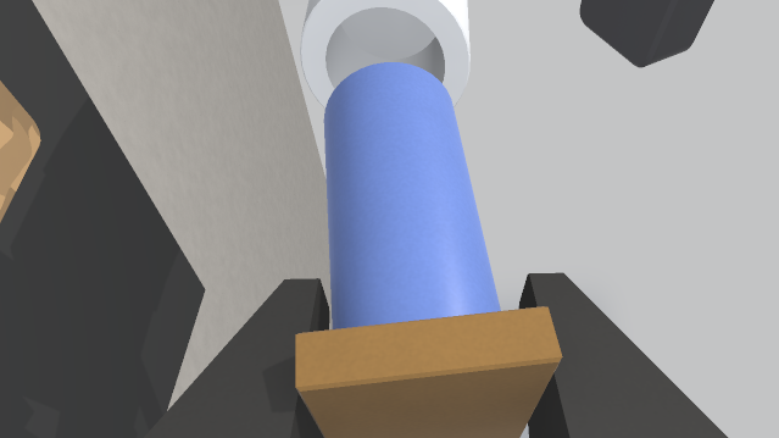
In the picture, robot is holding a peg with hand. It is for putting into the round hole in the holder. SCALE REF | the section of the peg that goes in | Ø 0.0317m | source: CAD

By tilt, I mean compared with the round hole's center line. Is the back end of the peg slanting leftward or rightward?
It slants rightward.
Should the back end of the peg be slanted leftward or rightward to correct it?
It should be slanted leftward.
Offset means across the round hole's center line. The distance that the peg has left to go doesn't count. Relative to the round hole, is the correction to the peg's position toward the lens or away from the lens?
Away from the lens
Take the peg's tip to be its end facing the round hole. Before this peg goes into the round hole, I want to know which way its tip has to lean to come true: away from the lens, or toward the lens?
Toward the lens
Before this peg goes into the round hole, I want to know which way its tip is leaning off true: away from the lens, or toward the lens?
Away from the lens
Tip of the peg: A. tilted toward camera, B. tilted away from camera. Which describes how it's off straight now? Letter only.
B
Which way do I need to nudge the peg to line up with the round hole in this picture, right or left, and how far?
Left, 2 mm
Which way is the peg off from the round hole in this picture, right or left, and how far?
Right, 2 mm
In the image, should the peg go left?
Yes
